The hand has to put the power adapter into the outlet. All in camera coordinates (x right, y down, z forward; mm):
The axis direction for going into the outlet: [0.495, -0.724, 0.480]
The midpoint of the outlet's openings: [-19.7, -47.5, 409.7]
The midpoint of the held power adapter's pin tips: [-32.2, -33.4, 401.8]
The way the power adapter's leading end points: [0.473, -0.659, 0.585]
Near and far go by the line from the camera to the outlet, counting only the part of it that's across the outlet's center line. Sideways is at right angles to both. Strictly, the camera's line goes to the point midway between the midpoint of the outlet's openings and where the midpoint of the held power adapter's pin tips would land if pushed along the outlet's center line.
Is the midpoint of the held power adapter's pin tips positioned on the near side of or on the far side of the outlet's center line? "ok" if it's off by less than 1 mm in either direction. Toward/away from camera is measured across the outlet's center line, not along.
far side
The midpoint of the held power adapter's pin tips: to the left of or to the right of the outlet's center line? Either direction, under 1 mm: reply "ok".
left
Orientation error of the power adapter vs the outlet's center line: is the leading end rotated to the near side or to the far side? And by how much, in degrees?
far side, 7°
